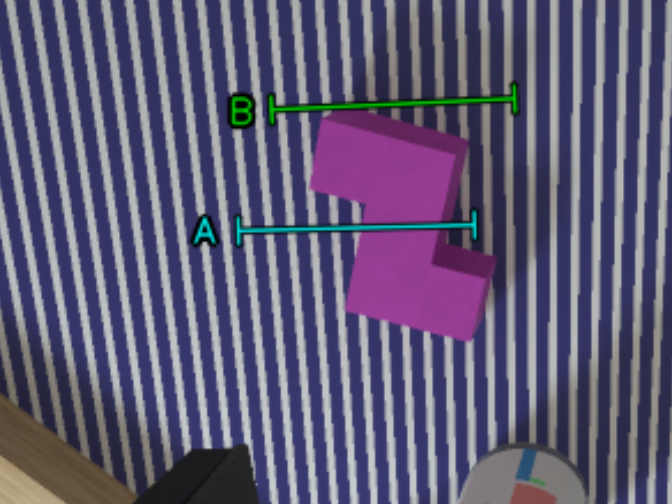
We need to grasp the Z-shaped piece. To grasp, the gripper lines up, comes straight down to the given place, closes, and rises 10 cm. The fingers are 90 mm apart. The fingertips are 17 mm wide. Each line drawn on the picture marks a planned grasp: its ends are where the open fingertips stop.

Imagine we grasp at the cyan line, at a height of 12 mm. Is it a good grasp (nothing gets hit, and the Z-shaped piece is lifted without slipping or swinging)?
Yes
